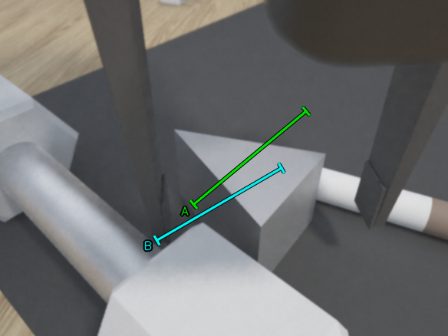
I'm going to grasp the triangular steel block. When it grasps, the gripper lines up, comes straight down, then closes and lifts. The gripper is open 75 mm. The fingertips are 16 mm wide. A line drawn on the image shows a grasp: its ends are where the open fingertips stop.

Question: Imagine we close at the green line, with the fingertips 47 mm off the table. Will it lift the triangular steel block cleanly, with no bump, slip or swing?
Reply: No.
